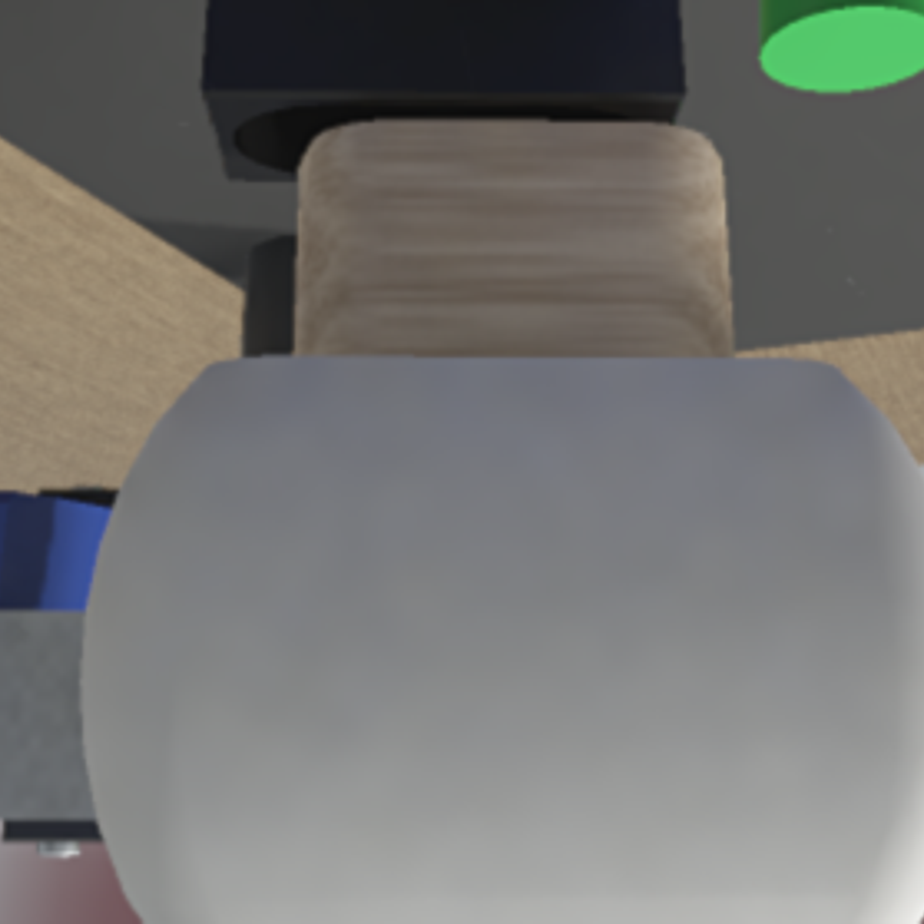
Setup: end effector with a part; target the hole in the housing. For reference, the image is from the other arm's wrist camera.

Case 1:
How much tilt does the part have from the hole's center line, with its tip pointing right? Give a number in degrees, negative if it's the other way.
0

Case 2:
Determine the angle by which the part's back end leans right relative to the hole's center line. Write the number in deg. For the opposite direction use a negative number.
0

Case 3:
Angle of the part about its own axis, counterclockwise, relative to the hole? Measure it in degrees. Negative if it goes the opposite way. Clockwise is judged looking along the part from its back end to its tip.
0

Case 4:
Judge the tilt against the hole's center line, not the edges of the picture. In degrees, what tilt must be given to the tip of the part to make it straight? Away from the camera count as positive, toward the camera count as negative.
+4°

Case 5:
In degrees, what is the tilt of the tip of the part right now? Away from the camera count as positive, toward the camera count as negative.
-4°

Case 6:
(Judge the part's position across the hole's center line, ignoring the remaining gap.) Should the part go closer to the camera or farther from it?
Farther

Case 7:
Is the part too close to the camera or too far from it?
Too close
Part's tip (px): (511, 149)
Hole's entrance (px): (442, 143)
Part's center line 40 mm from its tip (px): (520, 786)
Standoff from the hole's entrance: 0.0021 m
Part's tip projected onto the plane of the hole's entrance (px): (510, 121)
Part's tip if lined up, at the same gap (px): (442, 171)
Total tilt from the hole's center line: 4°
